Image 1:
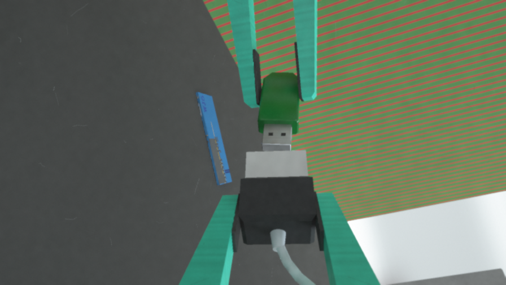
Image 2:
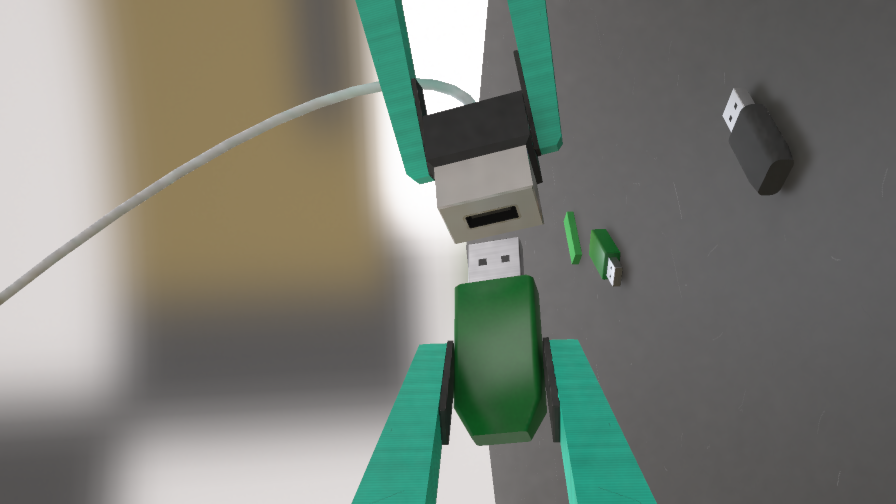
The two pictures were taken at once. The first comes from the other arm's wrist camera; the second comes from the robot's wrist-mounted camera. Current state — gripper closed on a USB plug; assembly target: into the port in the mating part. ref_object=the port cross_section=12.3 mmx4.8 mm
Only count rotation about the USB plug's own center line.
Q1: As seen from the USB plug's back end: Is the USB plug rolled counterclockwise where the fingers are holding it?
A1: yes

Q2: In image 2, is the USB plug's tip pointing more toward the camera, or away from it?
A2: away
